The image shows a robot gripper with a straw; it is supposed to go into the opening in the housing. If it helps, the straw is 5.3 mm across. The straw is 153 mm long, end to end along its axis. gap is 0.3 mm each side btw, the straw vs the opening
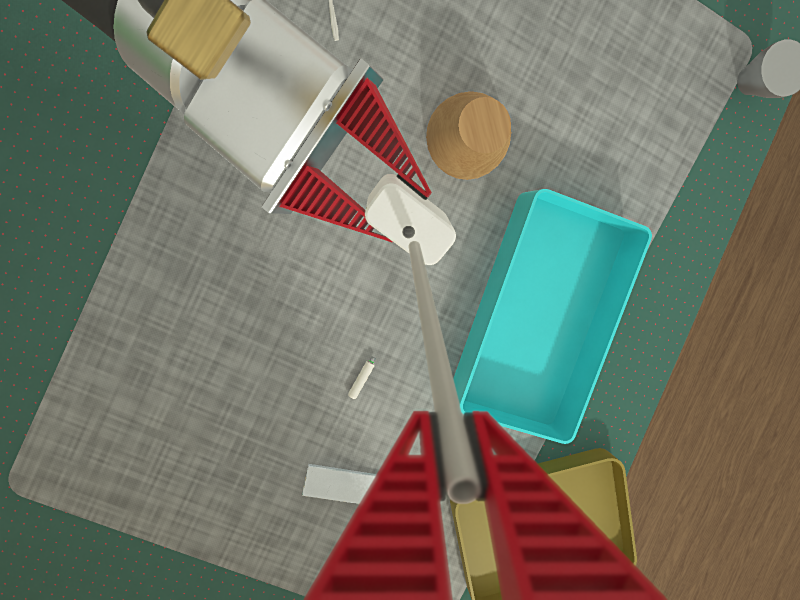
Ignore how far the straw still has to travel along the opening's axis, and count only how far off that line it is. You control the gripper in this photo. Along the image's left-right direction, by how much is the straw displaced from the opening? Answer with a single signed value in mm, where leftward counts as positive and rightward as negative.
-2.3 mm

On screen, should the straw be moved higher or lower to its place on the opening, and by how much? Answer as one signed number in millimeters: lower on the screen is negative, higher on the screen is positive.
+4.8 mm

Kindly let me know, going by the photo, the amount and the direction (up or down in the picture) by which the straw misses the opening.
Down, 4.8 mm
